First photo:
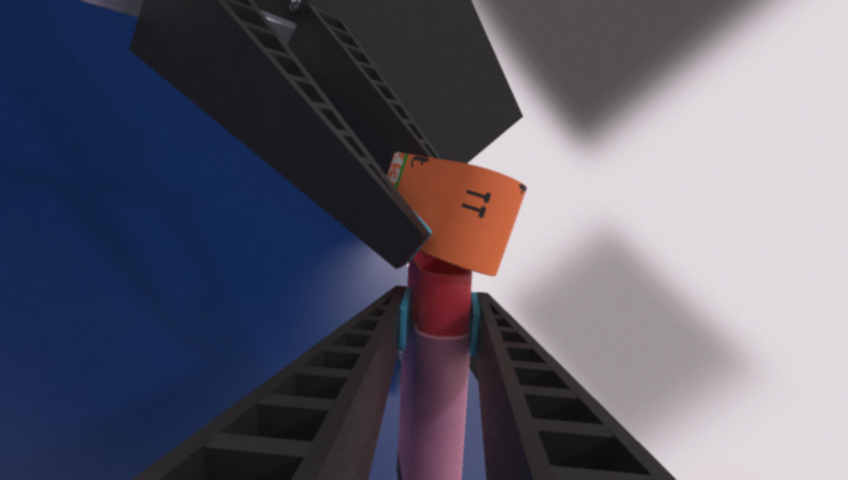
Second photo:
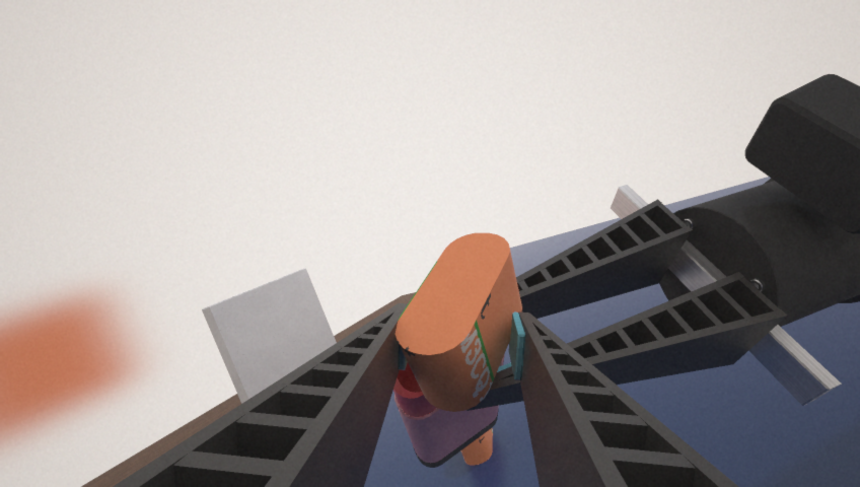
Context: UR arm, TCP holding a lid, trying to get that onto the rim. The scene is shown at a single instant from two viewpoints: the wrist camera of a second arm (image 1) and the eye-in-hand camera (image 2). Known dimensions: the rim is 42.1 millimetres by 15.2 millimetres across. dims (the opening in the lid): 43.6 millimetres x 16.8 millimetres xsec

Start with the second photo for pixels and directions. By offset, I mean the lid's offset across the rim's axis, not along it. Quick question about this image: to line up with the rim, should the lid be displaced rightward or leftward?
It should be displaced leftward.
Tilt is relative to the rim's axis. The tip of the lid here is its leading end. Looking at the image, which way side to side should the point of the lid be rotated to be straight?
Left
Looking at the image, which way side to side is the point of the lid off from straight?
Right
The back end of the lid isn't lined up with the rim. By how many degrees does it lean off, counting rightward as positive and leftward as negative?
-11°
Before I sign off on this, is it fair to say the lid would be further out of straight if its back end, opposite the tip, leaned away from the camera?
Yes
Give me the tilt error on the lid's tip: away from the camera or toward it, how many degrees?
Toward the camera, 13°
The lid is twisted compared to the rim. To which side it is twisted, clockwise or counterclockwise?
Counterclockwise
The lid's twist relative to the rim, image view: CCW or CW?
CCW
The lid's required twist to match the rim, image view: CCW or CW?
CW
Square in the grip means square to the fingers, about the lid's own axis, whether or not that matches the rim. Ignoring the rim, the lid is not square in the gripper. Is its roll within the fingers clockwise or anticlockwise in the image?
Clockwise
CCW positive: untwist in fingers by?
+22°
